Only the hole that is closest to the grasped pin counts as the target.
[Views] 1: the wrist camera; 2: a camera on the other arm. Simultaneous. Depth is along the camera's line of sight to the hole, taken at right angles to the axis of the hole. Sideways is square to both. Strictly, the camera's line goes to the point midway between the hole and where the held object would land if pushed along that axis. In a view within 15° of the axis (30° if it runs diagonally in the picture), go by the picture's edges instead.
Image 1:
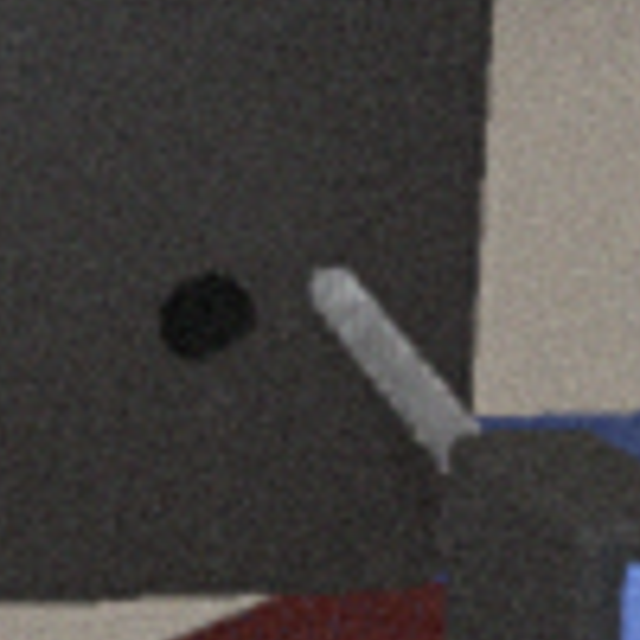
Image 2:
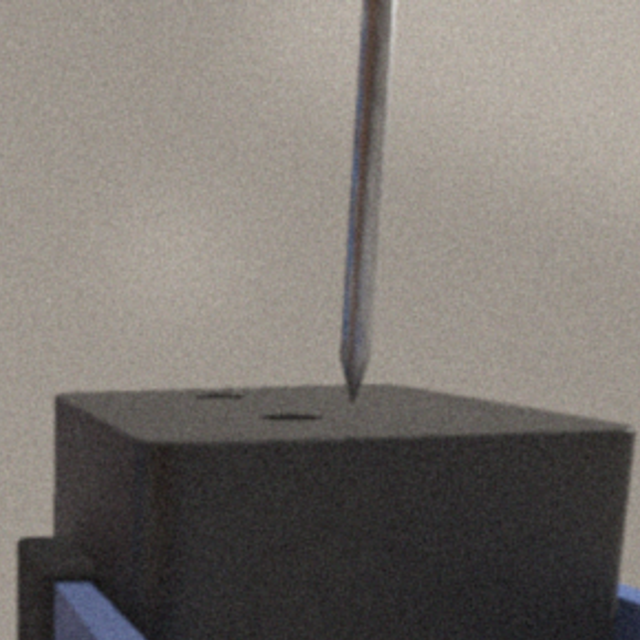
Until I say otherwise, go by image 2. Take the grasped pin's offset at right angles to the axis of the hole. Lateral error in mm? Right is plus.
5 mm

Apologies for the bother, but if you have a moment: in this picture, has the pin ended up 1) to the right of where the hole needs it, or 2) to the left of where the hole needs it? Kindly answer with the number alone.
1

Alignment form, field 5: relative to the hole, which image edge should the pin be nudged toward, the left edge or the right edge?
Left edge

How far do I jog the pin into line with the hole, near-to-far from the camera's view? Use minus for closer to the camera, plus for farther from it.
+4 mm
